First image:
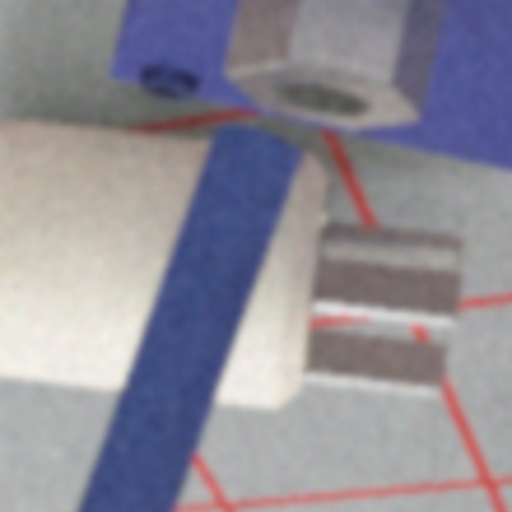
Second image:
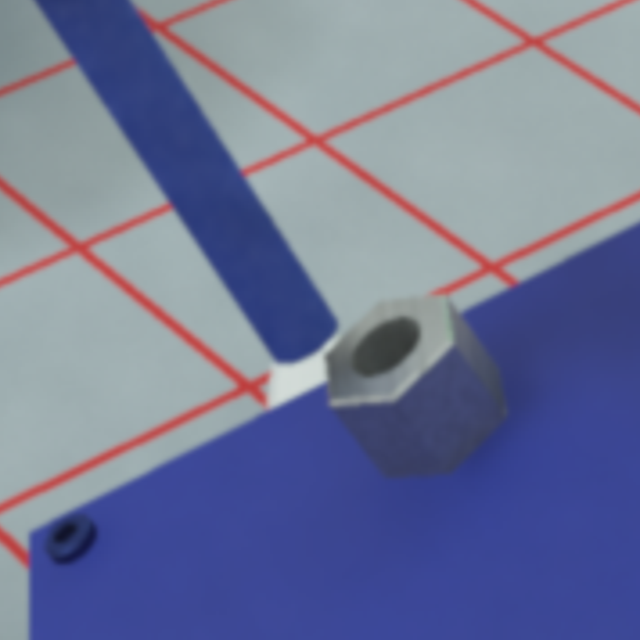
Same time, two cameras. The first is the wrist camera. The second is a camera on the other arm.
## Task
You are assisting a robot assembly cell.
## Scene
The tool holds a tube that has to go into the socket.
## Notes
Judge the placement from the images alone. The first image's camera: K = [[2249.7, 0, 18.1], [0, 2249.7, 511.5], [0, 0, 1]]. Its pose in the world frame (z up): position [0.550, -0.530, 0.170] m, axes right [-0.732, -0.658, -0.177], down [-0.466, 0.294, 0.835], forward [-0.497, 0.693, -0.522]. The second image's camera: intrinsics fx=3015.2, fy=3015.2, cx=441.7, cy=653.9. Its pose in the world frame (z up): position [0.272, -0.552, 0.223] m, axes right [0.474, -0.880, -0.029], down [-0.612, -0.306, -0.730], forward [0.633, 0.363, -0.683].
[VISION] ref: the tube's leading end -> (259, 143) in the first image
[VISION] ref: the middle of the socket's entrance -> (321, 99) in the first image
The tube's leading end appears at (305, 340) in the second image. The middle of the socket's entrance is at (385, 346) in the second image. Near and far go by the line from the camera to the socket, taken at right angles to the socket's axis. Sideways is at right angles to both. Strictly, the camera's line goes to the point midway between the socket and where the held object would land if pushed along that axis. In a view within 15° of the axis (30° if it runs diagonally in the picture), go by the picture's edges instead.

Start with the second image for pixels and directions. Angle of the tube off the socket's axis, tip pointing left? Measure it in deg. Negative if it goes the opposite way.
3
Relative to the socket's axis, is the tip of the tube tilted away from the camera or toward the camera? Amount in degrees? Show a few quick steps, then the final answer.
If it were straight, the tube would be seen about 57° from end-on
It's seen about 64° from end-on
Its rear end leans 64 - 57 = 7° away from the camera, so its tip points toward the camera
Answer: 7° toward
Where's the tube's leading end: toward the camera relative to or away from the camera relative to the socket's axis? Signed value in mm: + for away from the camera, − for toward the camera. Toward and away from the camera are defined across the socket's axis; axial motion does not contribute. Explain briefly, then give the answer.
The second image: tip at (305, 340), socket at (385, 346)
The first image: tip at (259, 143), socket at (321, 99)
Let g be the gap along the axis, d the offset away from the second image's camera, and s the offset to the right in the second image
s ≈ -5.6 mm
In the second image it looks 4.9 mm out along the axis: 0.83 g + 0.56 d + 0.01 s = 4.9
In the first image it looks -4.0 mm across the axis (right is positive): -0.98 d - 0.19 s = -4.0
Solving: g = 2.5 mm, d = 5.2 mm
Answer: 5.2
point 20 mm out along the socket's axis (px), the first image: (264, 358)
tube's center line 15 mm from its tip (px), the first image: (194, 322)
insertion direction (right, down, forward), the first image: [0.22, -0.97, 0.07]
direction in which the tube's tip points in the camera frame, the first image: [0.34, -0.93, 0.10]
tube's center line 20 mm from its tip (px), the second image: (195, 172)
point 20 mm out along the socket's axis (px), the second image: (273, 195)
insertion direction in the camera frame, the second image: [0.48, 0.61, 0.63]
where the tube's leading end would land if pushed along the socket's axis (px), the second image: (319, 358)
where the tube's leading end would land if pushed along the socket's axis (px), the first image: (266, 112)
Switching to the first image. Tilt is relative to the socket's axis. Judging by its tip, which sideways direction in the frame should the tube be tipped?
Left
